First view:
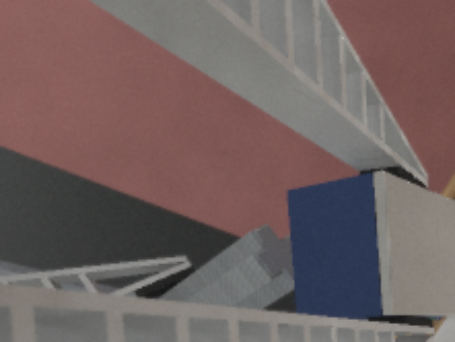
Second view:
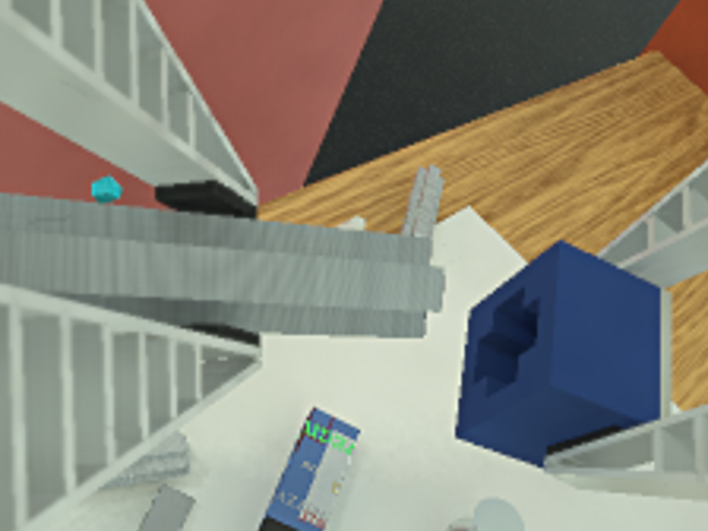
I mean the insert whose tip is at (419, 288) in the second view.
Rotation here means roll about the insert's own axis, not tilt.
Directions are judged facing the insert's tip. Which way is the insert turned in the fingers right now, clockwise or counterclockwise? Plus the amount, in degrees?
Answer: 11° counterclockwise
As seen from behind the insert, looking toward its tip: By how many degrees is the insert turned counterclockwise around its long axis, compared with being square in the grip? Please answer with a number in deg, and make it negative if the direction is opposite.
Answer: -11
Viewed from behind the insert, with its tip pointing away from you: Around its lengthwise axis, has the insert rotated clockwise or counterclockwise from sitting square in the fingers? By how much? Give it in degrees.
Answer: 11° clockwise
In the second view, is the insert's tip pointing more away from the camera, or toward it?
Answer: away
